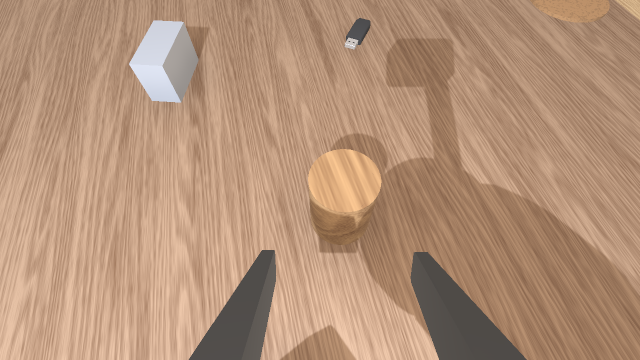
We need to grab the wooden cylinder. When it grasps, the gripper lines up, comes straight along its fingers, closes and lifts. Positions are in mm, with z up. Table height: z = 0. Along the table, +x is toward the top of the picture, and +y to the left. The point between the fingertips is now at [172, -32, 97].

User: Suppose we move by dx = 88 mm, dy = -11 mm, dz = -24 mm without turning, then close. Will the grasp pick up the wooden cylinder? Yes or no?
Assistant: No

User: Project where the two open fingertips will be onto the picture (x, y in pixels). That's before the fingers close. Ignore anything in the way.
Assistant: [305, 139] and [399, 140]

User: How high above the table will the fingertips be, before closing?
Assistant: 73 mm

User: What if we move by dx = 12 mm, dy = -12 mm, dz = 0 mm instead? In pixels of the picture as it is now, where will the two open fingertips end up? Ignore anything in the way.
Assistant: [303, 237] and [434, 238]

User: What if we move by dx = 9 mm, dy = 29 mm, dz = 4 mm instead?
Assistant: [212, 241] and [347, 242]

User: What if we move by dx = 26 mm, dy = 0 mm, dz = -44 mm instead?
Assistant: [287, 240] and [387, 241]

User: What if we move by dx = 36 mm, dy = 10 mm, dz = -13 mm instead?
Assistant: [265, 204] and [378, 205]

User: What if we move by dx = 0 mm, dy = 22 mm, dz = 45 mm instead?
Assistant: [192, 224] and [379, 226]

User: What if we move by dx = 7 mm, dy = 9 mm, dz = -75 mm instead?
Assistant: [276, 285] and [369, 286]

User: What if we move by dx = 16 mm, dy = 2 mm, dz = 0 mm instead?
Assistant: [273, 230] and [403, 232]
